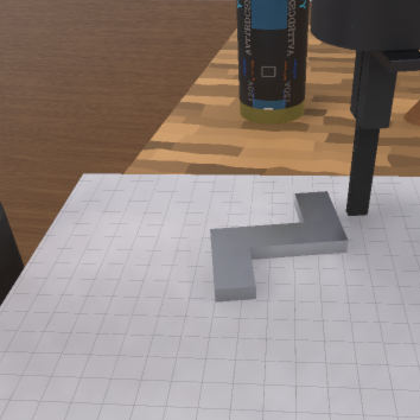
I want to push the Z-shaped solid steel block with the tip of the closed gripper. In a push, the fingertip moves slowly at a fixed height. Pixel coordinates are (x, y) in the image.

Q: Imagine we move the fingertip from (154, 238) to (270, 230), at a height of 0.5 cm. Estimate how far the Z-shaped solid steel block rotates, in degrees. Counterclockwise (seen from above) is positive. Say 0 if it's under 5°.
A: -17
